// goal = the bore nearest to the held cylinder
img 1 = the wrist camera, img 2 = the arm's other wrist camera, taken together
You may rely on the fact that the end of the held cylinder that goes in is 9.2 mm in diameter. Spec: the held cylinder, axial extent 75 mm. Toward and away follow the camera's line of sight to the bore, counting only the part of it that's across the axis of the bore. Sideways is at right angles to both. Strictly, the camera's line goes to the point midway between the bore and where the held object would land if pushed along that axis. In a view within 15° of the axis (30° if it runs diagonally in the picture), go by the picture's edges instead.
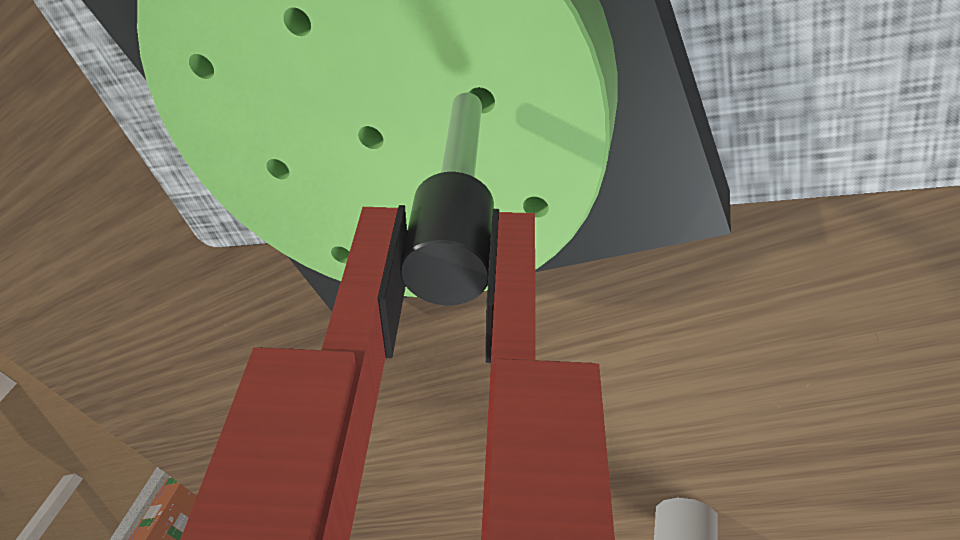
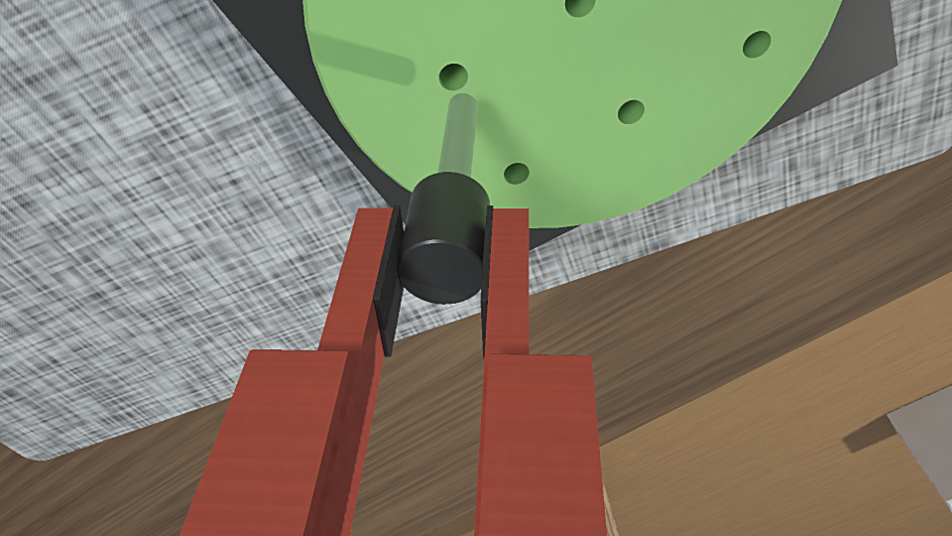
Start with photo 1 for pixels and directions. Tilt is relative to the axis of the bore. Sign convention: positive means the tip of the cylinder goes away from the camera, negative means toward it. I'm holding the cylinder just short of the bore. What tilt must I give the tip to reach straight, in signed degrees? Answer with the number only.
-4.5

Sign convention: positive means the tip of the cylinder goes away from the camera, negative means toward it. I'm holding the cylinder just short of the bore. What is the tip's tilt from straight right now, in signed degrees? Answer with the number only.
4.5

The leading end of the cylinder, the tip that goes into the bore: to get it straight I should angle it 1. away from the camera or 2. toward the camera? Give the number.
2

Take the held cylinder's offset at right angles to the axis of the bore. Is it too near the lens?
Yes

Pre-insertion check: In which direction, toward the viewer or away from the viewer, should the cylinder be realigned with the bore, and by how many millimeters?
Away from the viewer, 3.3 mm

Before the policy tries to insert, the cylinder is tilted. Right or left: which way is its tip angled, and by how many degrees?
Left, 9.7 degrees

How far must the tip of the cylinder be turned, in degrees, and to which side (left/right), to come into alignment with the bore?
9.7 degrees, right

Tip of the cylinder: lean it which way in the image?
Right

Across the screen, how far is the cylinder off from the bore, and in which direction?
3.1 mm to the left

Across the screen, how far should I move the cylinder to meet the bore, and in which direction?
3.1 mm to the right

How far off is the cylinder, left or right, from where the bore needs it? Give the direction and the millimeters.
3.1 mm left
